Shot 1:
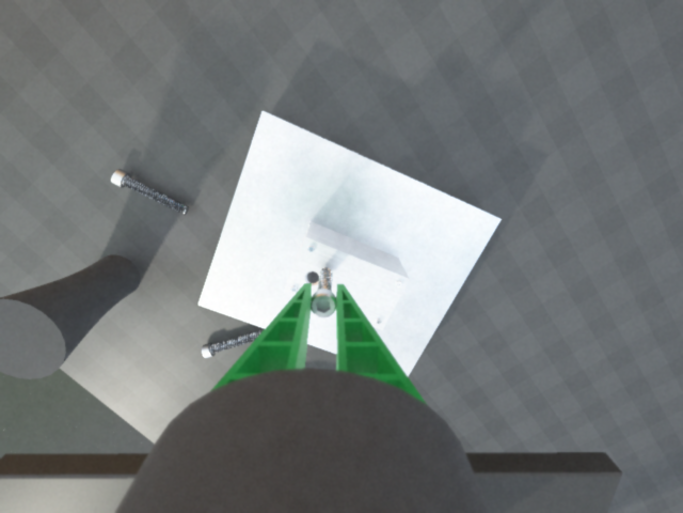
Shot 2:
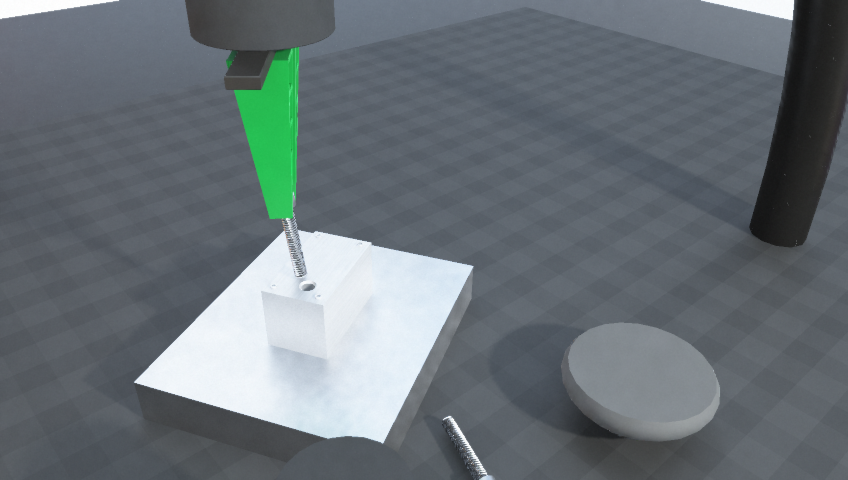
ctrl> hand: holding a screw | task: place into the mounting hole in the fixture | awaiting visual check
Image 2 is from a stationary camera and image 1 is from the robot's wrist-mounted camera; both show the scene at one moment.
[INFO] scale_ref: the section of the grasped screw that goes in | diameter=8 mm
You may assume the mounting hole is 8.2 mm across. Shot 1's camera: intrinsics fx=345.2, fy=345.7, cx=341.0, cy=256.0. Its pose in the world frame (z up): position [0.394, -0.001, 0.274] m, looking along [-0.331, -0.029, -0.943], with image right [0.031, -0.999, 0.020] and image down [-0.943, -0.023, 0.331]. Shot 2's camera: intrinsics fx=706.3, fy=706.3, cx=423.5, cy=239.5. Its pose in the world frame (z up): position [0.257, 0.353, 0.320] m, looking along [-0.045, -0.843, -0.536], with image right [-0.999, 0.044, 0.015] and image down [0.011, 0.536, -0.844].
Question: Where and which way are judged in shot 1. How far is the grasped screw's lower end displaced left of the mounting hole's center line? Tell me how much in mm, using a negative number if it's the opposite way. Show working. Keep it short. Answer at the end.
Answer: Leading end at (325, 273), mounting hole at (312, 278)
Gap along the axis ≈ 2.3 mm
Pushed straight in, it lands at (326, 271)
Its miss has a component of 12.3 px right
Scale that way ≈ 1.58 px/mm
Offset = 12.3 / 1.58 = 7.8 mm
Final answer: -7.8
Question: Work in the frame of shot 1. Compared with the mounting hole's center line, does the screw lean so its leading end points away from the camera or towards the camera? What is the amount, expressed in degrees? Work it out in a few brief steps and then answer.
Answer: If it were straight, the screw would be seen about 22° from end-on
It's seen about 16° from end-on
Its rear end leans 22 - 16 = 6° towards the camera, so its leading end points away from the camera
Final answer: away, 6°
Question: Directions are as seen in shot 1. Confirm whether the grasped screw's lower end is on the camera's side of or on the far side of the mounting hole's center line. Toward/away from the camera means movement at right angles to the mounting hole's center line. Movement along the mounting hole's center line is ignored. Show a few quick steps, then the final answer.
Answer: Shot 1: leading end at (325, 273), mounting hole at (312, 278)
Shot 2: leading end at (301, 274), mounting hole at (307, 285)
Let g be the gap along the axis, d the offset away from shot 1's camera, and s the offset to the right in shot 1
s ≈ 7.8 mm
In shot 1 it looks -4.2 mm out along the axis: 0.39 g + 0.92 d - 0.04 s = -4.2
In shot 2 it looks 7.0 mm out along the axis: 0.81 g - 0.13 d + 0.57 s = 7.0
Solving: g = 2.3 mm, d = -5.2 mm
Final answer: camera's side
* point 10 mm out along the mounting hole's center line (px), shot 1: (311, 284)
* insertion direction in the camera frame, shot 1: [-0.02, -0.33, 0.94]
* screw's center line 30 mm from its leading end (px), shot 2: (291, 232)
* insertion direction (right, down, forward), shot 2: [-0.02, 0.84, 0.54]
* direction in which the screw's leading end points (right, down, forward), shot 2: [0.09, 0.84, 0.54]
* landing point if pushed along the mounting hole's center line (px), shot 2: (301, 277)
